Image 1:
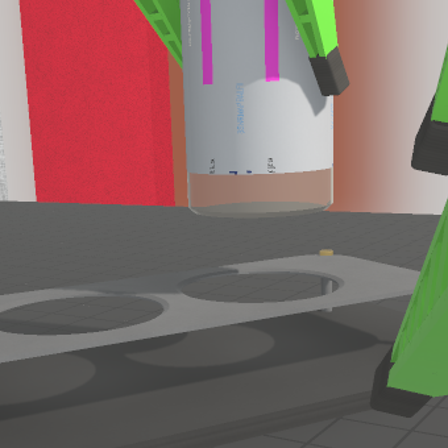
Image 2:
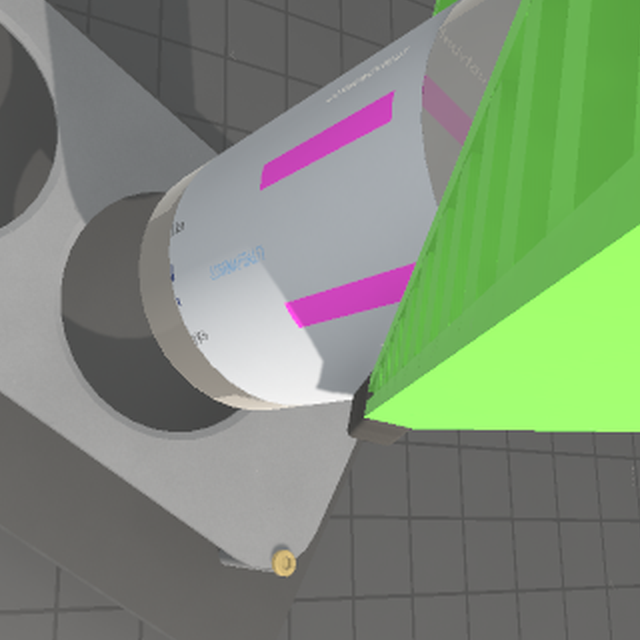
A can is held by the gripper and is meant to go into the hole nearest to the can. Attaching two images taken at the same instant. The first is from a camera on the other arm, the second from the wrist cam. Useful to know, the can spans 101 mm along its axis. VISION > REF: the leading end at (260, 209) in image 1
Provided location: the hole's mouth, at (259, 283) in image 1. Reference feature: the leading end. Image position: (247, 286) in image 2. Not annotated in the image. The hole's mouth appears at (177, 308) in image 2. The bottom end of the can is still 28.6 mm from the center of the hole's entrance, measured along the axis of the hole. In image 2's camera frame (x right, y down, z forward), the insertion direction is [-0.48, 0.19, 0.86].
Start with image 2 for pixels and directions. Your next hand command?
It's lined up and straight, so slide it straight in.
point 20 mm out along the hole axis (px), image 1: (258, 232)
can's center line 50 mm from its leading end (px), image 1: (257, 71)
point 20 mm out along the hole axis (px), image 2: (219, 292)
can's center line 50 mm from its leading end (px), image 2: (408, 226)
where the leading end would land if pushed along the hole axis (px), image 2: (184, 309)
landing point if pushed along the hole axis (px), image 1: (262, 283)

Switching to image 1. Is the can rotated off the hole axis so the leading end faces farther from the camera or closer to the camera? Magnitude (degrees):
0 degrees

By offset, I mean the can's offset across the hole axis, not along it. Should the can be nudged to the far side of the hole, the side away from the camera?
No
